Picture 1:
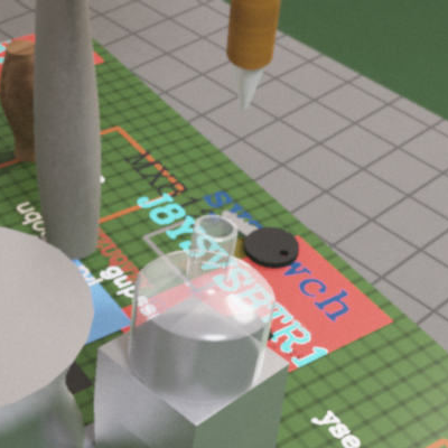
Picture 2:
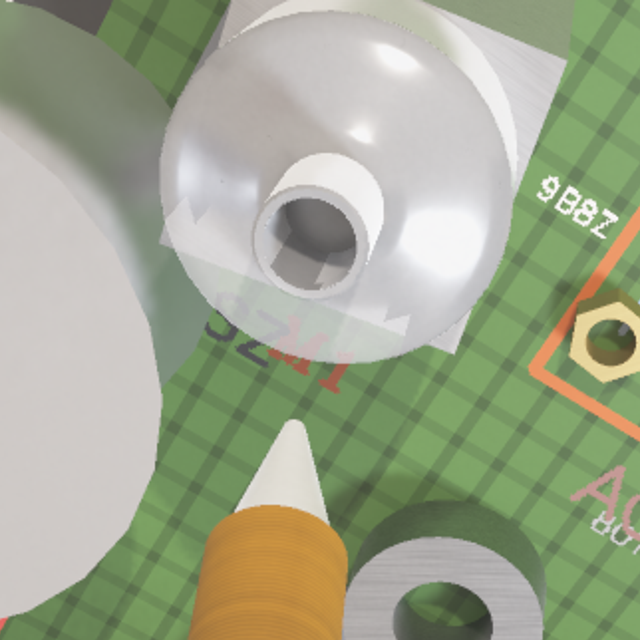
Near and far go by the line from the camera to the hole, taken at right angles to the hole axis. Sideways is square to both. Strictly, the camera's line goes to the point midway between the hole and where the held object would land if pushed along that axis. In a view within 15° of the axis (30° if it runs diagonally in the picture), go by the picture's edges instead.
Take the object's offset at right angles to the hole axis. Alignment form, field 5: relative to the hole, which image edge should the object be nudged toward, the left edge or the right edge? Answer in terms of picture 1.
Left edge
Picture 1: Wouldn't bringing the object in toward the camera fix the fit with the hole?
No
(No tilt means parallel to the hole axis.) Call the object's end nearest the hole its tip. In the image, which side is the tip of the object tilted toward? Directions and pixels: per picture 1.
Right
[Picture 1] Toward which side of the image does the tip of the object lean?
Right
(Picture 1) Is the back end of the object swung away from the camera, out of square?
No
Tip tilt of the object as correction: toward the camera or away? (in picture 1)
As correction, the tip should be tilted 16.4° toward the camera.
